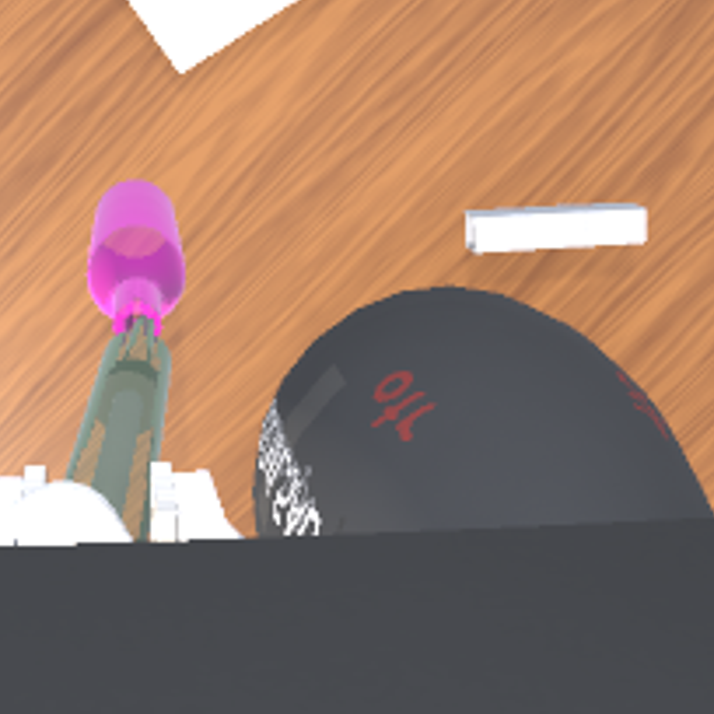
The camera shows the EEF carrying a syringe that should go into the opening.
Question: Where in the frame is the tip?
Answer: [145, 326]
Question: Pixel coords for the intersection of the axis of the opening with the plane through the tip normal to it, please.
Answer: [137, 326]
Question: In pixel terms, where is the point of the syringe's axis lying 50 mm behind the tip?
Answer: [122, 427]
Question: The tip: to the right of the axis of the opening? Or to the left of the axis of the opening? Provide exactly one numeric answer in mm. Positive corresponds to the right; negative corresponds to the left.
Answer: 1.4
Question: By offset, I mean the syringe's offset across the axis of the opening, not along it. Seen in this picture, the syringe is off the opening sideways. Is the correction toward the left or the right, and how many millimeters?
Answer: Toward the left, 1.4 mm
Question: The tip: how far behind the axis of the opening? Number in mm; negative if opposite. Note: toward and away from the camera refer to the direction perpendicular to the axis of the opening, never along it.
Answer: 0.0
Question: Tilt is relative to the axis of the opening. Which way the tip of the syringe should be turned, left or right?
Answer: It should be turned to the left.
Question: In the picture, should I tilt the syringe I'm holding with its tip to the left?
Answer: Yes
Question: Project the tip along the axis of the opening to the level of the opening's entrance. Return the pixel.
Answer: [144, 325]
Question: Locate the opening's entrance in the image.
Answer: [137, 326]
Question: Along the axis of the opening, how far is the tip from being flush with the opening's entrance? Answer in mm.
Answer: 0.3 mm
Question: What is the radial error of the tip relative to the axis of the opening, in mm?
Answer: 1.4 mm
